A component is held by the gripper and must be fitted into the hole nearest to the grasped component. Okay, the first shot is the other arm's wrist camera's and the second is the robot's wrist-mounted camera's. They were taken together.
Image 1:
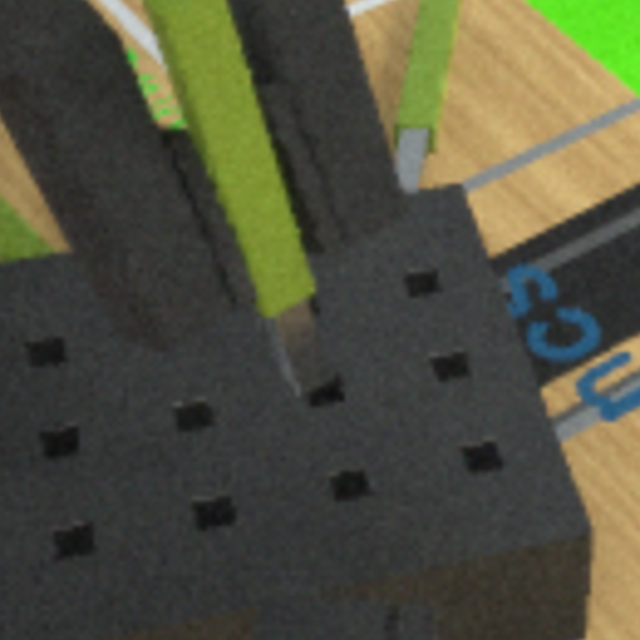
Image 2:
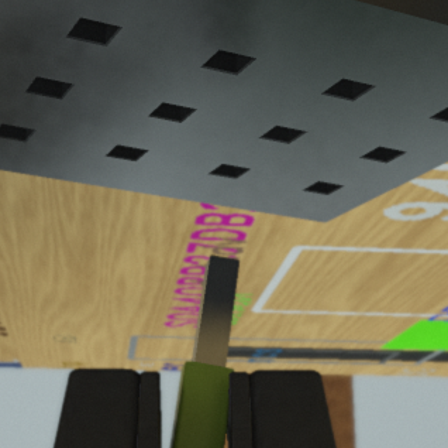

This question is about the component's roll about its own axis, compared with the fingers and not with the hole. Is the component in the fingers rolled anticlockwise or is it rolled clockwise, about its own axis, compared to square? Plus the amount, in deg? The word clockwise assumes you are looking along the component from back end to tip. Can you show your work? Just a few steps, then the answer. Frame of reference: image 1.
Across its tip, its midline runs from (293, 387) to (324, 369)
Square in the fingers, that would run from (294, 389) to (322, 368)
So it's rolled about 8° clockwise
Final answer: Clockwise, 8 degrees
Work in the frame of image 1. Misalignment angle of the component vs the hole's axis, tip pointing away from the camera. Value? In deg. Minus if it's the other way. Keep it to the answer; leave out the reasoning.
1
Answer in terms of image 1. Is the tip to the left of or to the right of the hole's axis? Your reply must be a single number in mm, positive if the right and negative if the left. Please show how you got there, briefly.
Tip at (308, 378), hole at (350, 483)
Gap along the axis ≈ 13.5 mm
Pushed straight in, it lands at (316, 463)
Its miss has a component of 32.4 px to the left
Scale that way ≈ 9.44 px/mm
Offset = 32.4 / 9.44 = 3.4 mm
Final answer: -3.4
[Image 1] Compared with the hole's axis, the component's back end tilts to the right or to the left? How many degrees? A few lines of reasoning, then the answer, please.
Tip at (308, 378)
30 mm back along its center line: (239, 167)
If it were straight, that would be at (288, 155)
The difference has a component of 50.6 px to the left
At about 11.14 px/mm, that's 50.6 / 11.14 = 4.5 mm
Its back end leans asin(4.5 / 30) = 9° that way, so its tip points to the right
Final answer: Left, 9 degrees
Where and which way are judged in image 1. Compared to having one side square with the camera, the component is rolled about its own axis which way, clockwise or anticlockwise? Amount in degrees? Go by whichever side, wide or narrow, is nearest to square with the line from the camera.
Hard to tell from this view: probably between 15 degrees clockwise and 28 degrees anticlockwise. I'd look again from closer, or from another side.
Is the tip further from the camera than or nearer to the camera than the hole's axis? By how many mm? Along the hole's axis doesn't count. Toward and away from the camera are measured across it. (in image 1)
Further, 3.1 mm
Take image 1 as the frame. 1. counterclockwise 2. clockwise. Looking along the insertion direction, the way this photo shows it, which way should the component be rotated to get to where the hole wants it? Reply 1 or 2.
2
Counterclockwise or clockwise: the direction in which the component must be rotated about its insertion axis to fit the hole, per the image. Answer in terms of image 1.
clockwise
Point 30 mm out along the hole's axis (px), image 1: (336, 282)
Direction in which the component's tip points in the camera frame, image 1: [0.12, 0.67, 0.74]
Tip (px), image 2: (222, 261)
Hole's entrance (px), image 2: (229, 171)
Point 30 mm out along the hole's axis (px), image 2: (231, 404)
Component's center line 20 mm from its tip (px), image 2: (199, 425)
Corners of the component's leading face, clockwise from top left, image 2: (210, 254), (240, 259), (234, 268), (205, 263)
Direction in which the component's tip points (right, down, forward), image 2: [0.15, -0.92, 0.37]
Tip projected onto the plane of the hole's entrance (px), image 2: (222, 158)
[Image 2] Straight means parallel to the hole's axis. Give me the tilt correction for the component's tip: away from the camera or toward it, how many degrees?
Toward the camera, 4°
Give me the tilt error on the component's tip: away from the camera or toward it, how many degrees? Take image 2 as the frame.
Away from the camera, 4°
